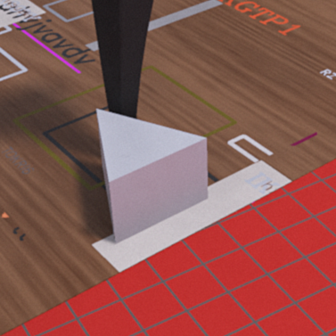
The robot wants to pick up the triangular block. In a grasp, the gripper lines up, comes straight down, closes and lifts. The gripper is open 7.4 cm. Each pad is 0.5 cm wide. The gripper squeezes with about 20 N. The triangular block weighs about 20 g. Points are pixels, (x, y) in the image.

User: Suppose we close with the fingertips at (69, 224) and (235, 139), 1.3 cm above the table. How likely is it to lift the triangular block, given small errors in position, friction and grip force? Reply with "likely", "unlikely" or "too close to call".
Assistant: too close to call
